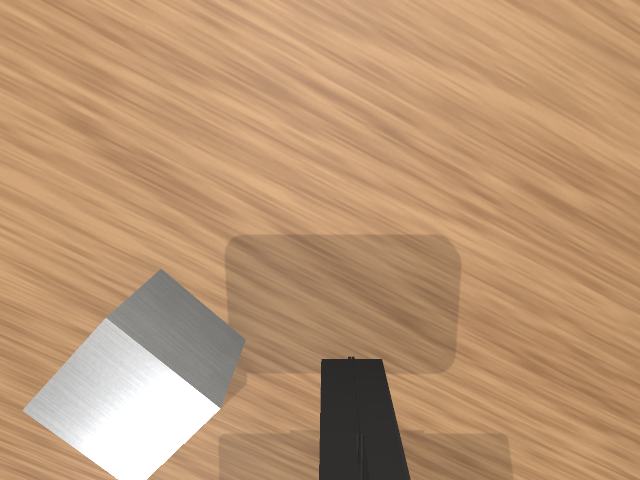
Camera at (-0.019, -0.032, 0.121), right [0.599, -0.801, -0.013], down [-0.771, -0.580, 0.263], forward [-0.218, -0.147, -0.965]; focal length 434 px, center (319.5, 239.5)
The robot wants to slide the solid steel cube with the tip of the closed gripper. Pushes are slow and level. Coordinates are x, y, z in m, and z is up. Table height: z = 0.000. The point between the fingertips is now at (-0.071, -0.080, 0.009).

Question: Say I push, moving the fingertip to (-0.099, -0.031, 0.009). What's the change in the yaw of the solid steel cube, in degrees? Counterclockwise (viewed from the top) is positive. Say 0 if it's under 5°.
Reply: 18

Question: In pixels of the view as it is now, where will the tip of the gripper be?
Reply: (156, 353)

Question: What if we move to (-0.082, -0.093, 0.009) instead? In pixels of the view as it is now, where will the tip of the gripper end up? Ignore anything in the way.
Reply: (362, 423)
